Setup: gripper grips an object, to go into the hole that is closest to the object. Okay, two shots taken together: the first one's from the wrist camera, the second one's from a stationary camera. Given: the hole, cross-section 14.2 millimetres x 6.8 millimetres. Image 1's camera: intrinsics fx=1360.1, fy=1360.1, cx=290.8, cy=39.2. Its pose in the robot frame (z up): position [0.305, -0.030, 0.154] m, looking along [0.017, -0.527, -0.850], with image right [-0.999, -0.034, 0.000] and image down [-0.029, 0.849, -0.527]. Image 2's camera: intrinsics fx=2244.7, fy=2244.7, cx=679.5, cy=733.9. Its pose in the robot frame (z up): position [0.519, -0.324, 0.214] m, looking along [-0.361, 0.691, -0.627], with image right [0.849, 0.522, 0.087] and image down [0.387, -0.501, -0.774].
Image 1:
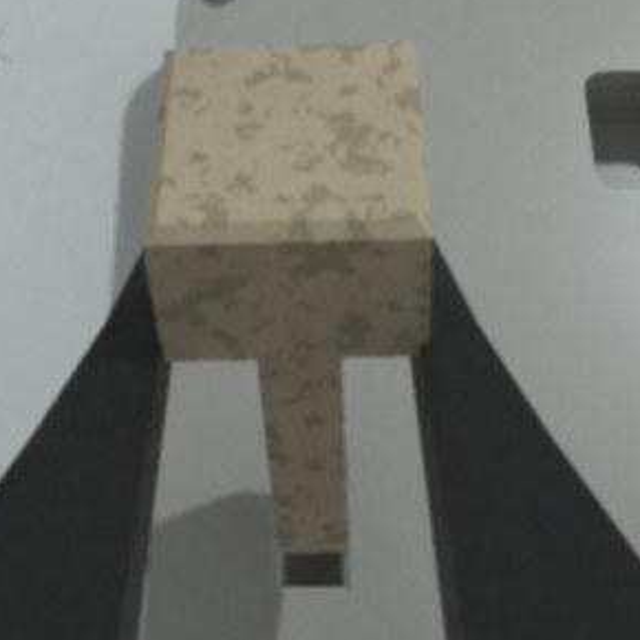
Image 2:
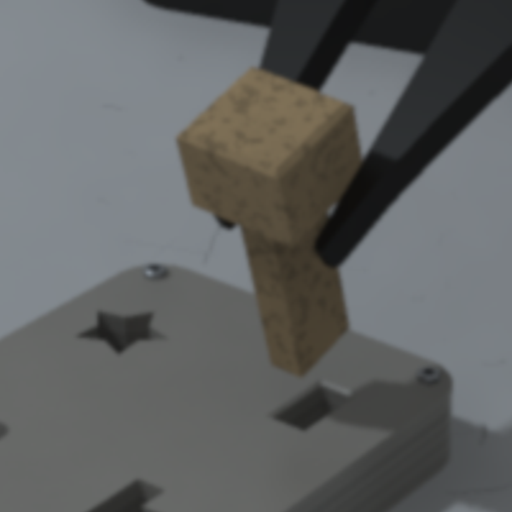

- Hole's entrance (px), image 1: (309, 511)
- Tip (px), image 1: (312, 484)
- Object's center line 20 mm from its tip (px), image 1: (304, 361)
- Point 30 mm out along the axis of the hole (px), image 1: (313, 428)
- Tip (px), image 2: (311, 347)
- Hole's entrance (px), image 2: (312, 404)
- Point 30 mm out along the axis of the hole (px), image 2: (309, 246)
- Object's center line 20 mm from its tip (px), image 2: (292, 258)
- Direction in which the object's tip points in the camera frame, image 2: [0.01, 0.58, 0.81]
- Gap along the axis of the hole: 11.1 mm
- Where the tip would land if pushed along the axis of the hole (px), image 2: (312, 404)
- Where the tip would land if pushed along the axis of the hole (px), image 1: (311, 512)
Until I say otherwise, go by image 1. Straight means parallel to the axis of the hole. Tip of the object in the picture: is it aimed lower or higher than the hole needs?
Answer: lower
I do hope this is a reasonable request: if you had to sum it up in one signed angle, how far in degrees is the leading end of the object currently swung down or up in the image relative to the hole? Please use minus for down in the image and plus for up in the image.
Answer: -16°
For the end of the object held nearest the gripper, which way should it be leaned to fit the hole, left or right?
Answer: right
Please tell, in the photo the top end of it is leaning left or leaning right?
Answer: left
